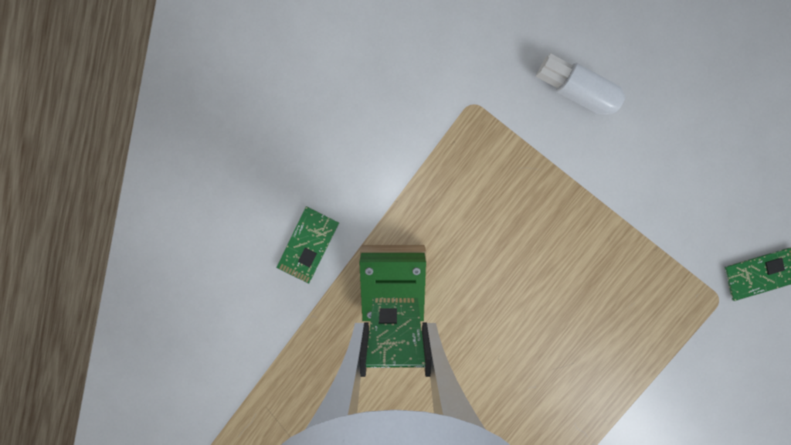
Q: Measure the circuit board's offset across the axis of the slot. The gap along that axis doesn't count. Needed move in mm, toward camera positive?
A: -4.0 mm

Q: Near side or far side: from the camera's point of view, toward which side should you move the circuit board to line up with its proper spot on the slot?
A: Far side
